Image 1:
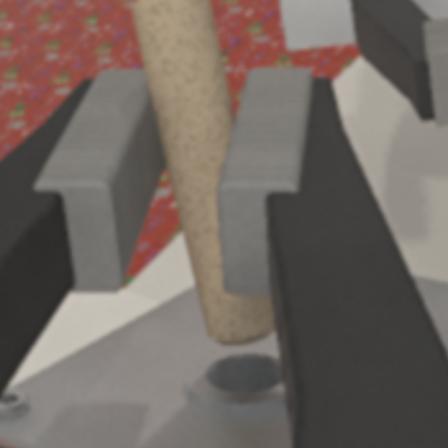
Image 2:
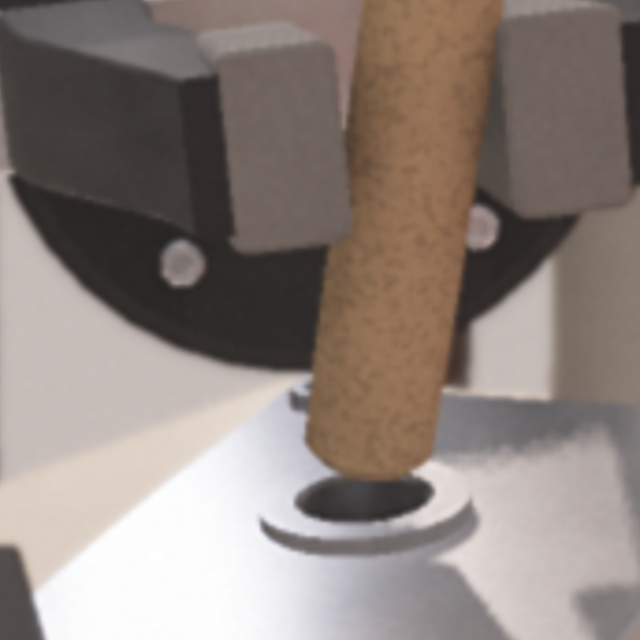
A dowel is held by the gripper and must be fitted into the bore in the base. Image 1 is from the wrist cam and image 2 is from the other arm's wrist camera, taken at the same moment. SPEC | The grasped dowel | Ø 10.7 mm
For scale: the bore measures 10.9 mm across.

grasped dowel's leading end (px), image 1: (246, 335)
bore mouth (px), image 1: (247, 372)
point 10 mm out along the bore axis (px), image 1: (243, 309)
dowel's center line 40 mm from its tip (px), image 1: (183, 62)
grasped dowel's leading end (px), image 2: (366, 459)
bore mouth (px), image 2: (364, 496)
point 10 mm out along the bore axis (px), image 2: (355, 386)
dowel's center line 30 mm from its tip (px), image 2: (416, 115)
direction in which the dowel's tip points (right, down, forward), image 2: [-0.08, 0.86, 0.51]
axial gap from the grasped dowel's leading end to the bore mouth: 0.005 m
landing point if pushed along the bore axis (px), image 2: (370, 509)
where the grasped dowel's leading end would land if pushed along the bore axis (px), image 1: (248, 363)

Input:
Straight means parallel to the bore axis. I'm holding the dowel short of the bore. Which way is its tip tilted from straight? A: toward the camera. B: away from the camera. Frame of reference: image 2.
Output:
B

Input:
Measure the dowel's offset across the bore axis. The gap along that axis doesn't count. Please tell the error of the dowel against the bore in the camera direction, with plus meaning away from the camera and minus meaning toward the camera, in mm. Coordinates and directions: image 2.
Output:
-3 mm

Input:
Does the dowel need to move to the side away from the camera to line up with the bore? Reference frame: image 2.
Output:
Yes

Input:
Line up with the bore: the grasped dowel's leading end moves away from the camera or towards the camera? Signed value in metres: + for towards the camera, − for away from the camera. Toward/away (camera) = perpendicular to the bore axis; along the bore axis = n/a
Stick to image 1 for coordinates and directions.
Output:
0.003

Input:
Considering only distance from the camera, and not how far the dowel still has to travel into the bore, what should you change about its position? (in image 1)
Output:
Move it closer to the camera
